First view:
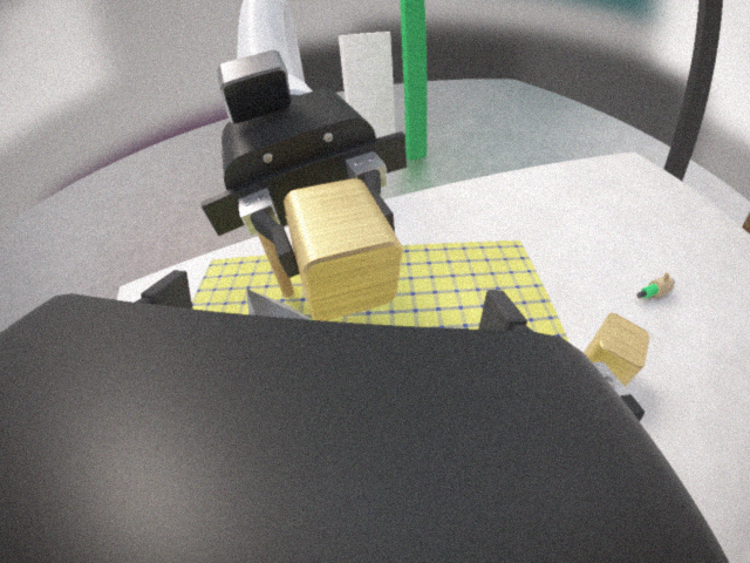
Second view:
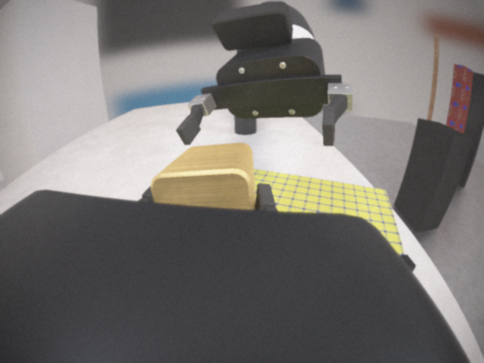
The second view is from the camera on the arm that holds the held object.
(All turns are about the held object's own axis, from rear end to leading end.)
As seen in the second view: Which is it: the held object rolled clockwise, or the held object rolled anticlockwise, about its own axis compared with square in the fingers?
Anticlockwise

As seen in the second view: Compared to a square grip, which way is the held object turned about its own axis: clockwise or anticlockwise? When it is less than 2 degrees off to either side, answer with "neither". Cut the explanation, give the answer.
Anticlockwise

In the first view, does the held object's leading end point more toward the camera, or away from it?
Toward
